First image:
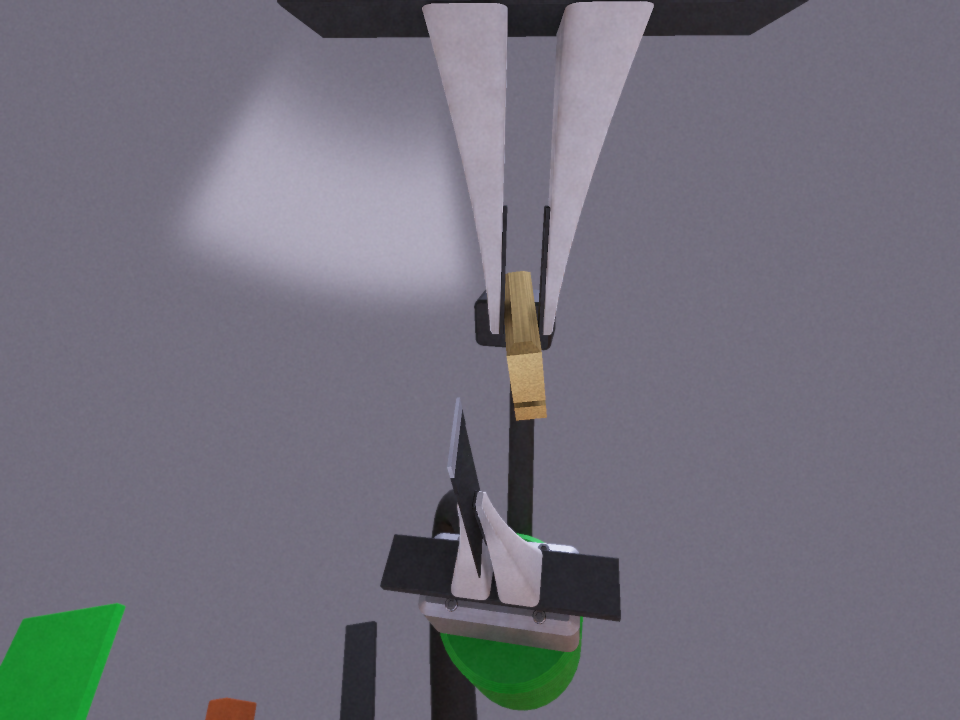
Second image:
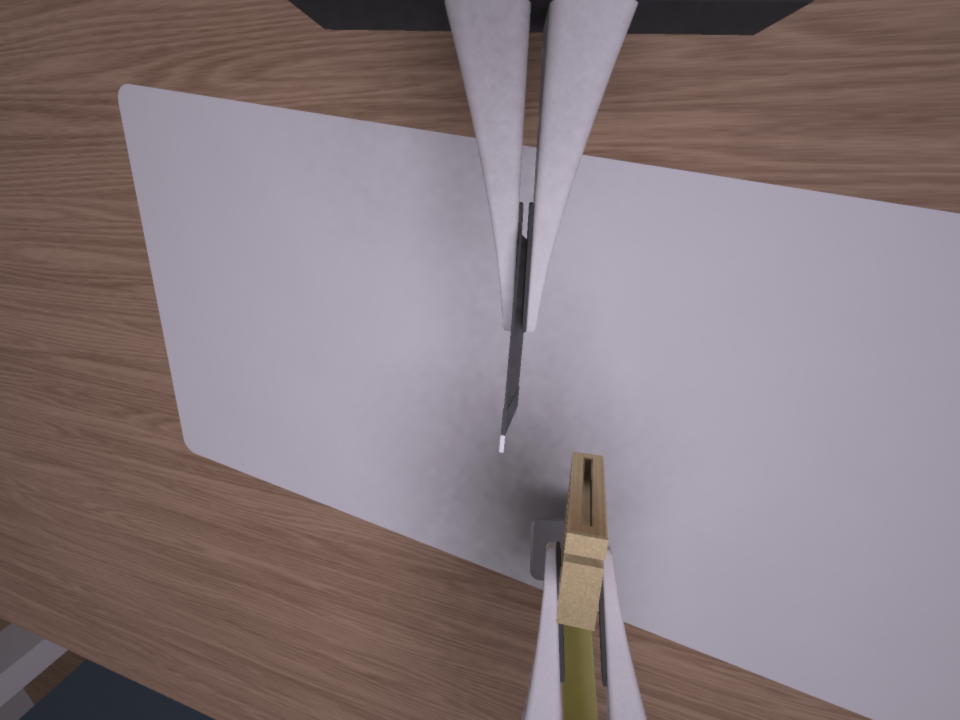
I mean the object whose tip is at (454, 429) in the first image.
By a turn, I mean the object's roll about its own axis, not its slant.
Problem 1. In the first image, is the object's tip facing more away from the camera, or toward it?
Toward
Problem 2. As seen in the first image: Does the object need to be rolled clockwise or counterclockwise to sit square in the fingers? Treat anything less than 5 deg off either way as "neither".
Clockwise
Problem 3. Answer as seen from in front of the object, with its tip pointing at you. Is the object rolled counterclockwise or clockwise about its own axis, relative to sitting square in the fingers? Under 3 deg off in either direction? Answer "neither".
Counterclockwise
